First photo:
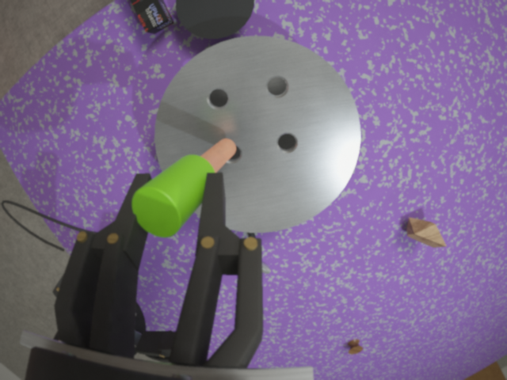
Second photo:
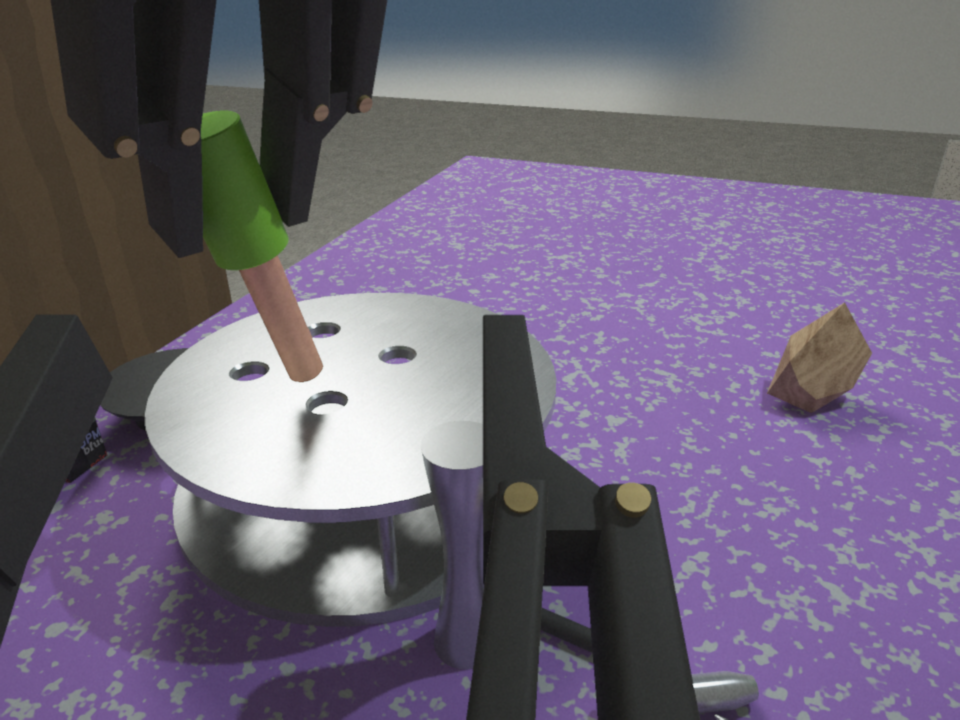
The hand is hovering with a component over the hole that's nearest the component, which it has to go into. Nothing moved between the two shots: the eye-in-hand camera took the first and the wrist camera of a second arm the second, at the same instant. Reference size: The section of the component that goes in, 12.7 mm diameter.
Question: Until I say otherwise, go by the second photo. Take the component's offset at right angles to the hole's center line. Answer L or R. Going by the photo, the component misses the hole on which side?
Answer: L

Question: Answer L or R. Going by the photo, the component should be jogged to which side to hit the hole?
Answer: R

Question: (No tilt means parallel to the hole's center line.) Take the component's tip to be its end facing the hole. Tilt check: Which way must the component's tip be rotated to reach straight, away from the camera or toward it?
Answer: The tip must be rotated 6.5° toward the camera.

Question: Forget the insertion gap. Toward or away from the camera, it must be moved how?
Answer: Toward the camera

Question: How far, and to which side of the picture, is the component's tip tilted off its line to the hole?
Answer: 12.3° to the right
